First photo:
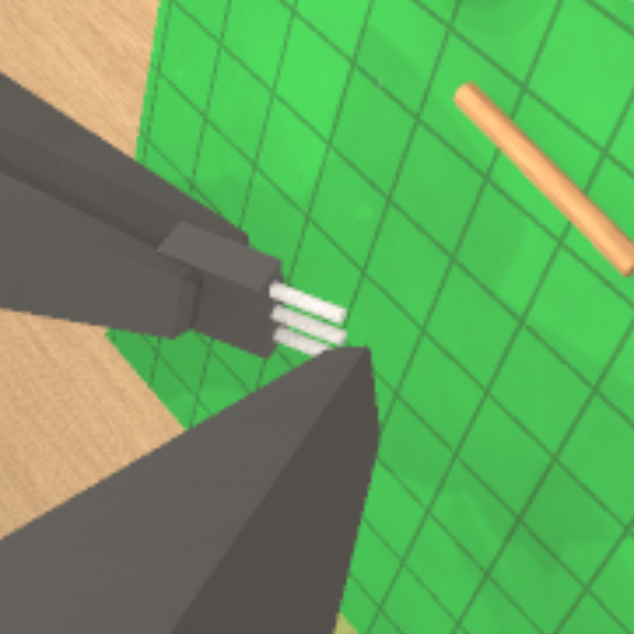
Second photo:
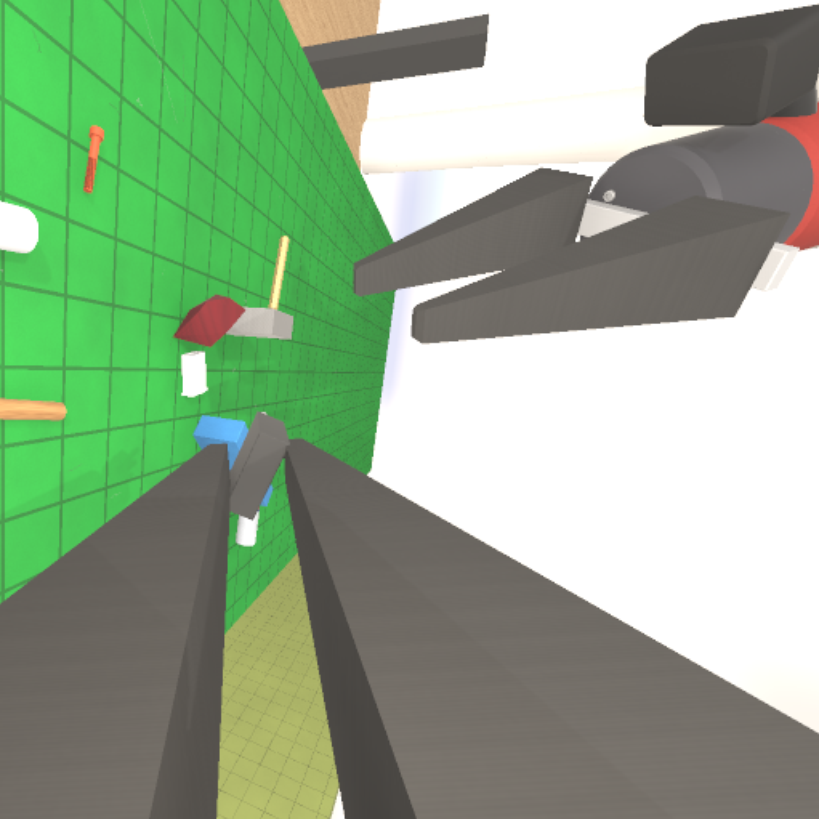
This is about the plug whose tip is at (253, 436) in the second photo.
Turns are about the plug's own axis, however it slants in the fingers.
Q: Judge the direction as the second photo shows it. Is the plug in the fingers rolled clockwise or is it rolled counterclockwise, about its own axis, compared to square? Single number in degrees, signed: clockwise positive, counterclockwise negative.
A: 27
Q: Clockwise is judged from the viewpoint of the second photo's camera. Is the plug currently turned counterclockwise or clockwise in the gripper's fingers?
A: Clockwise
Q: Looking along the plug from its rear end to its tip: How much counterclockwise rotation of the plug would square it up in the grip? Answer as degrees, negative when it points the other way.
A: 27
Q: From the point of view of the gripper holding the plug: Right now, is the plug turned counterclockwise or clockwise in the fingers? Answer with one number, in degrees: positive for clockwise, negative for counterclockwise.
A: 27
